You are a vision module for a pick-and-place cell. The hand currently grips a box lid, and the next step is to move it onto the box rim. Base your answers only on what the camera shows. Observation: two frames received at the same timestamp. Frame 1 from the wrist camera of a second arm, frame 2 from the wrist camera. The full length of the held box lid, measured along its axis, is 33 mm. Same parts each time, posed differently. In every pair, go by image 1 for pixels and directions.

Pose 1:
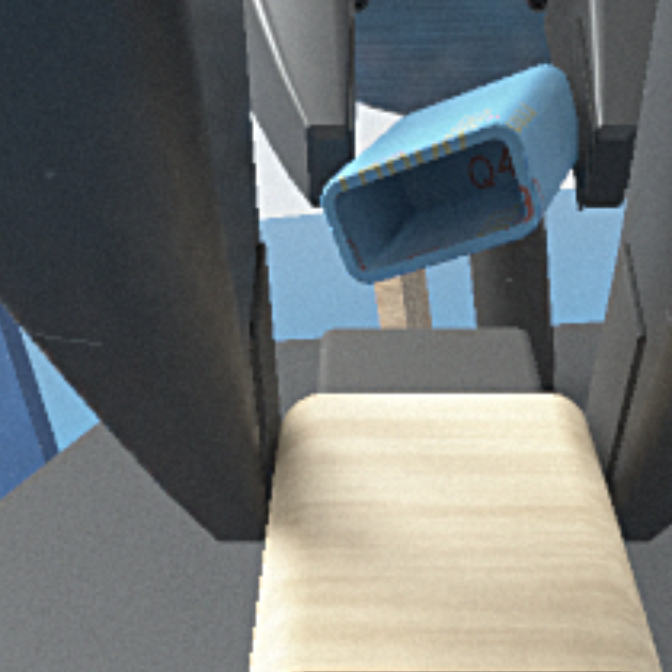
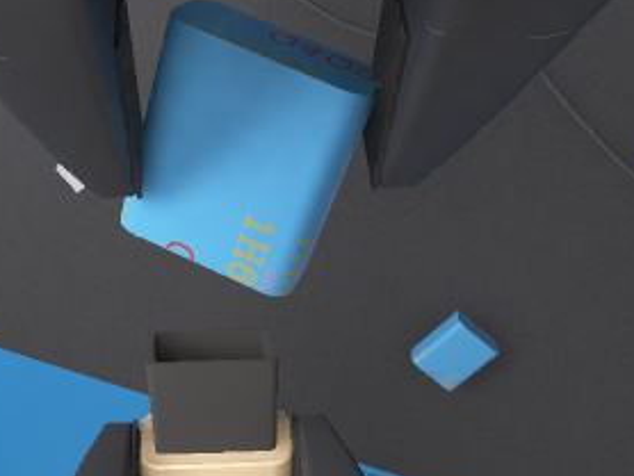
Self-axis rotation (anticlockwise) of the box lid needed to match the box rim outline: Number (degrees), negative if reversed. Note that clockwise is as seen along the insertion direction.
22
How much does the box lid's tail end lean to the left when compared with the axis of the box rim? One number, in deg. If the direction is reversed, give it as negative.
-17
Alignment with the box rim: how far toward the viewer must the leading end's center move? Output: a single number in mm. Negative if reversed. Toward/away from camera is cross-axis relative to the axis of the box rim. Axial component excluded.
-9.9
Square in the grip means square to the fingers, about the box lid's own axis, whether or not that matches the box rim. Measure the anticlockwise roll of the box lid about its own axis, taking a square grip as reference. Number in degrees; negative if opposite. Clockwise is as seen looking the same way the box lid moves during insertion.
-22
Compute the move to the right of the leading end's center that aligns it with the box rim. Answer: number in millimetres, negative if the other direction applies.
-2.4

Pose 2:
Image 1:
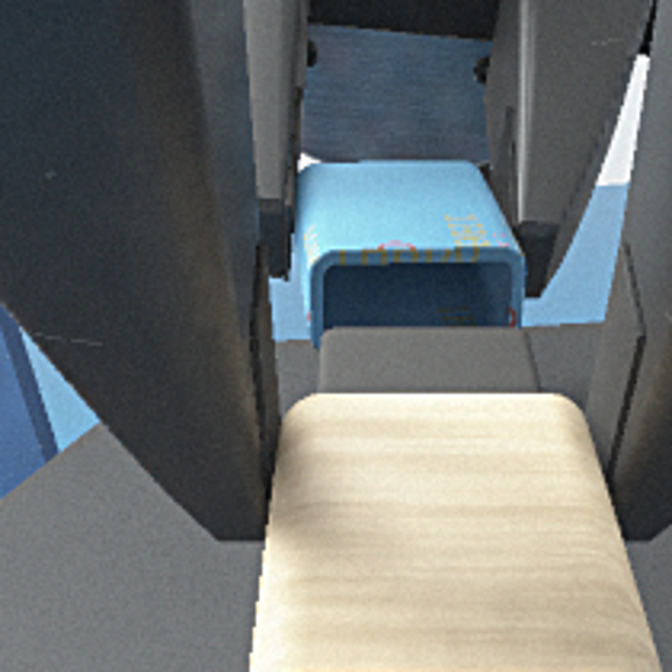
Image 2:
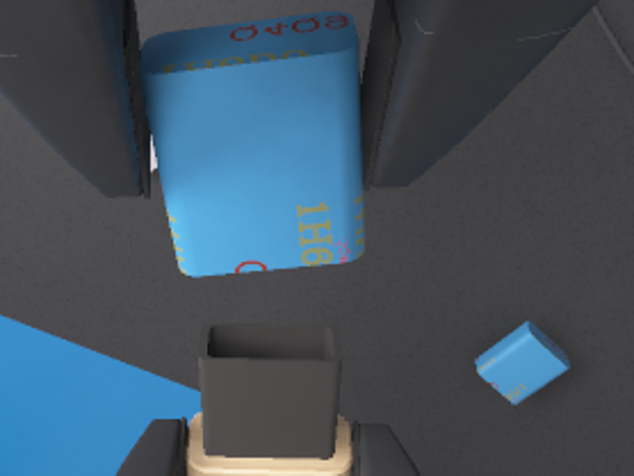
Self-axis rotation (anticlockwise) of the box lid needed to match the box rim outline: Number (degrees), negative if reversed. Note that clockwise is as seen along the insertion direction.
-1
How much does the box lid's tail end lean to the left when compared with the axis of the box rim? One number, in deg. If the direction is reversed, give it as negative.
6
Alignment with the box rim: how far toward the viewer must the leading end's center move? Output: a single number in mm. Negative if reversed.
-0.2
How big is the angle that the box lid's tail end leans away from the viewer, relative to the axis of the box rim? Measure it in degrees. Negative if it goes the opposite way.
-3
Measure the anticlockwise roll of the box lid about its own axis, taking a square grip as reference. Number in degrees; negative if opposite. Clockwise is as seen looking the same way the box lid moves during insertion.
-3
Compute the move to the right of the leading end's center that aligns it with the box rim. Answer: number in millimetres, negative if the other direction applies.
0.2
